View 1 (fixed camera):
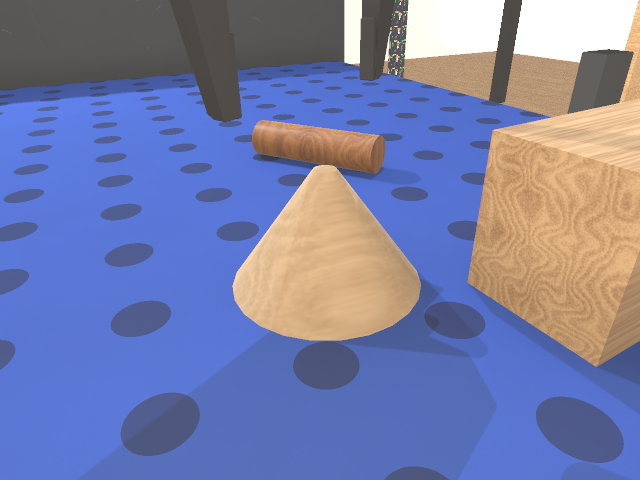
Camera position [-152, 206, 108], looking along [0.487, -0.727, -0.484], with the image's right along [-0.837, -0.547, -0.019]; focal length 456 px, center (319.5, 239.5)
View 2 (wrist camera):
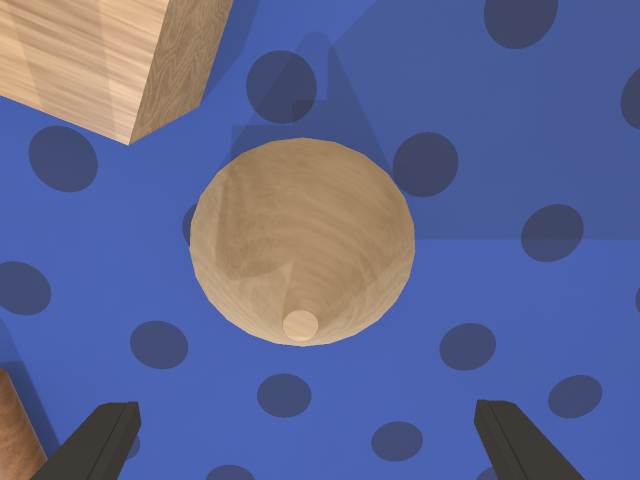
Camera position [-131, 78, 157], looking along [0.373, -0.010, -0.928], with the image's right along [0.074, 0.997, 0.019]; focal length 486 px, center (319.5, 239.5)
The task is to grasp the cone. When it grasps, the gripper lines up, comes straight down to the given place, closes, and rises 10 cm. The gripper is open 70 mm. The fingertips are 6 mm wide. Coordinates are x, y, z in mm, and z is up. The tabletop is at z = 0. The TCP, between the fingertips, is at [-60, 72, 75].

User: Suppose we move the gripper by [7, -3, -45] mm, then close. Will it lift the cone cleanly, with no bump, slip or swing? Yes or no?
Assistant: No

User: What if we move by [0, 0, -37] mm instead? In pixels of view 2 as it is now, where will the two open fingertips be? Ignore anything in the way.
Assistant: [183, 319] and [433, 319]
